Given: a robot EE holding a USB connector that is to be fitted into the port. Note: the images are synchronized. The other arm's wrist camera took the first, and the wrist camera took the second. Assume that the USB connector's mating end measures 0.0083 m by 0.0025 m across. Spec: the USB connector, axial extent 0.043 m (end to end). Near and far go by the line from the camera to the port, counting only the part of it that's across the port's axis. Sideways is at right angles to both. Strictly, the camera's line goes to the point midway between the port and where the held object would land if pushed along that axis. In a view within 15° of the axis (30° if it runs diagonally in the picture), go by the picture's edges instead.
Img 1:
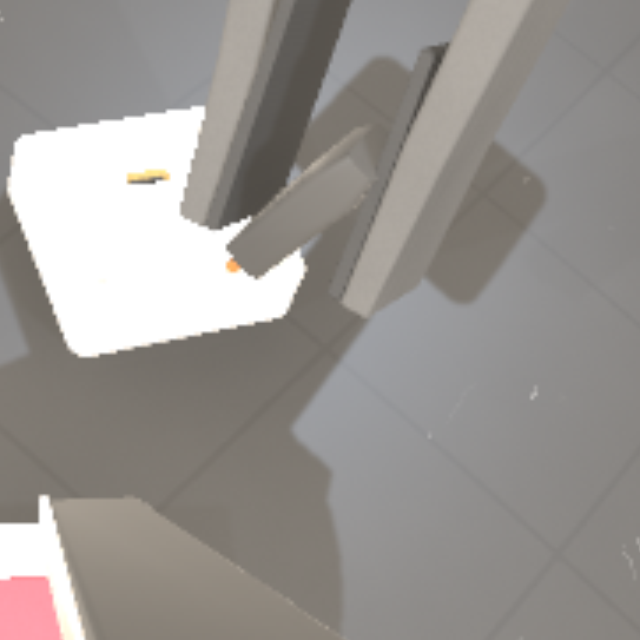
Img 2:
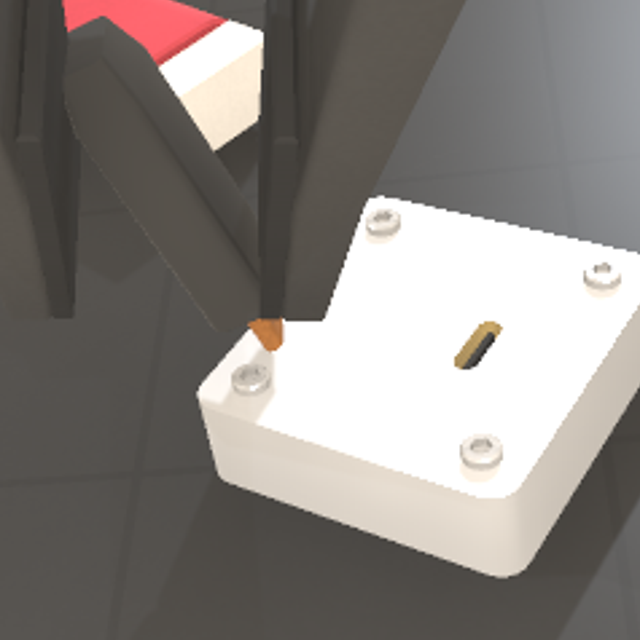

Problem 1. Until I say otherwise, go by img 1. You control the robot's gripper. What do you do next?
Tilt the USB connector's tail end 16.7° left and 6.5° away from the camera, pivoting on its bottom. Turn it 33.6° clockwise, as seen from its tail end. Move the USB connector 19.8 mm left and 12.4 mm away from the camera. Then slide it straight in.
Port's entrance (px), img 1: (148, 177)
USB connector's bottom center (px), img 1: (240, 258)
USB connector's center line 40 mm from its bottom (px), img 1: (363, 161)
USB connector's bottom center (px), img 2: (274, 328)
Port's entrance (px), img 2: (477, 345)
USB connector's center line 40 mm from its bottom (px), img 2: (98, 72)
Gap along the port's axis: 2.6 mm
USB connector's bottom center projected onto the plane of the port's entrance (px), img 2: (278, 345)
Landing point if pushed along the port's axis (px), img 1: (237, 266)
